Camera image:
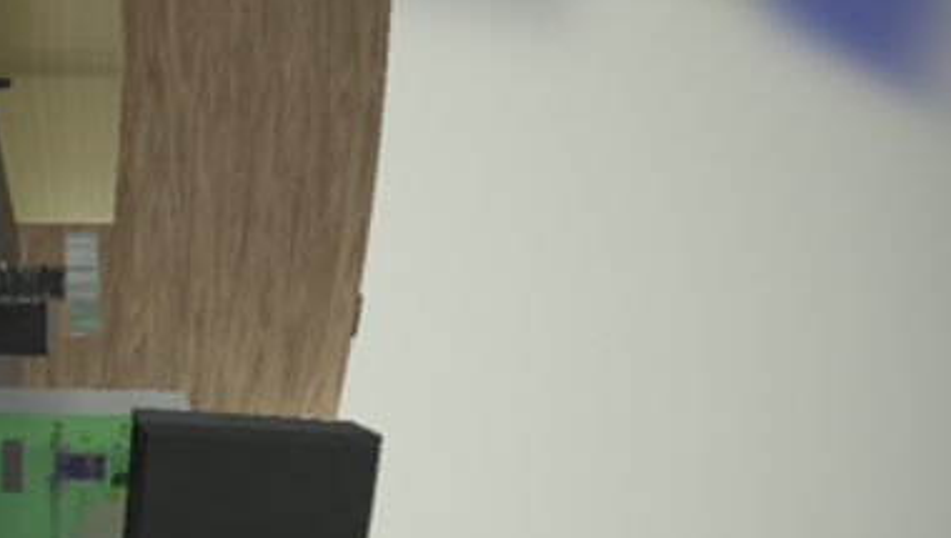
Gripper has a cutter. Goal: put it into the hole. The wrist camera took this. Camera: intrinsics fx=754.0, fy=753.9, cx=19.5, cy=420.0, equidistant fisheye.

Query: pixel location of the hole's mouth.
(120, 481)
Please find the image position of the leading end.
(116, 495)
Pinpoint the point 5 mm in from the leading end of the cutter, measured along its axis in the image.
(117, 500)
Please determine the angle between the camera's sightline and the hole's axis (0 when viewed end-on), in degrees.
24.4 degrees
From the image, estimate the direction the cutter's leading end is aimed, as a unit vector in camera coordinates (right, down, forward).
[0.09, -0.16, 0.98]
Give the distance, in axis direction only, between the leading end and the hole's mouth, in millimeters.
7.4 mm
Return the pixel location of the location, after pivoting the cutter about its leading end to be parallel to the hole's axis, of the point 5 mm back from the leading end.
(117, 504)
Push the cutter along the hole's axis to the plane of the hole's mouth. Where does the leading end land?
(116, 483)
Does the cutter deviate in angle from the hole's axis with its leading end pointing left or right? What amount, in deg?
Unclear from this view: somewhere between 28.0 degrees left and 3.0 degrees right. I'd look again from closer, or from another side.
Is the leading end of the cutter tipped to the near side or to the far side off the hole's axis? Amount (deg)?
Unclear from this view: probably between 5.0 degrees to the far side and 38.0 degrees to the far side. A closer look or another angle would help.
